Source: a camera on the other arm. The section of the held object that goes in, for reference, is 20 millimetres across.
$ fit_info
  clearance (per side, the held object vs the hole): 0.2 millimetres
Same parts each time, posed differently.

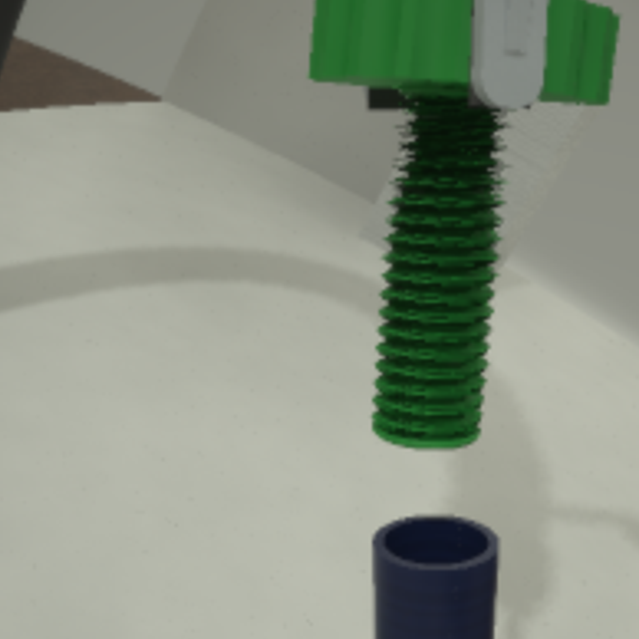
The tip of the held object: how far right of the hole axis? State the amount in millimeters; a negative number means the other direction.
-2.4

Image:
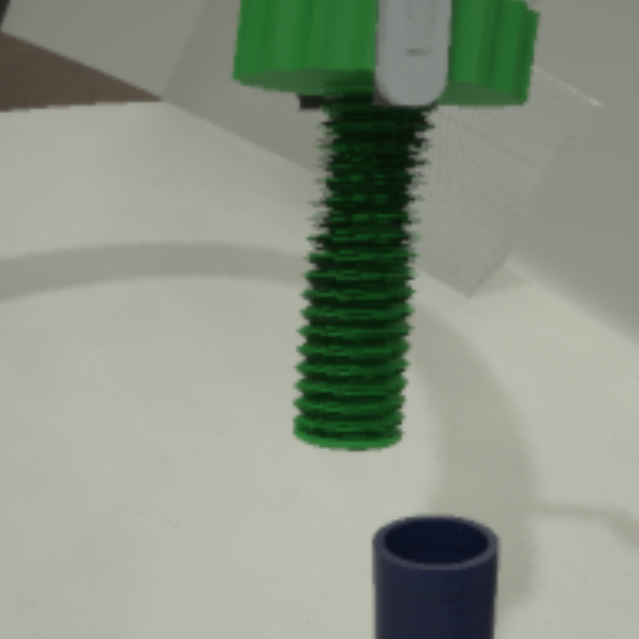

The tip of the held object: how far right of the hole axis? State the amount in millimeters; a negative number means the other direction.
-16.4

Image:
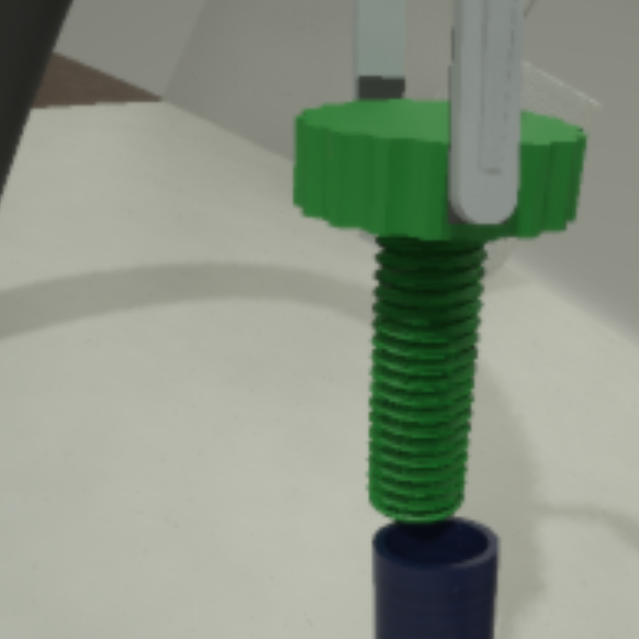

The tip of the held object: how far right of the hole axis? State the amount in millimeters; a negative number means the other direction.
-4.2

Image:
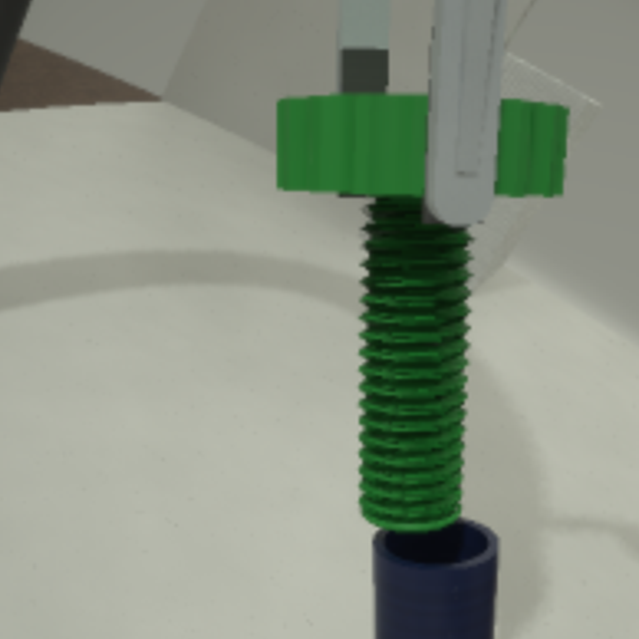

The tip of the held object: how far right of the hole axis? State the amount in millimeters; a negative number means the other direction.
-5.0
